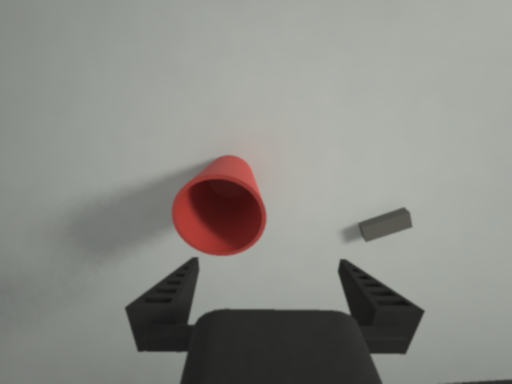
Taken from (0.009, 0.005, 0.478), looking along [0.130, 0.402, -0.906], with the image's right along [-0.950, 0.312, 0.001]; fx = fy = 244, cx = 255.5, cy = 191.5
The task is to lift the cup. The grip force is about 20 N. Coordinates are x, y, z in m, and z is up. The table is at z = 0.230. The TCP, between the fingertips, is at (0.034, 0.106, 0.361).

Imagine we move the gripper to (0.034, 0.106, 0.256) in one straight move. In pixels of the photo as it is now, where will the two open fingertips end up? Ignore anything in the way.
(220, 191) and (306, 192)

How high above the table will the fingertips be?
0.026 m

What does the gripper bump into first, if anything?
The cup
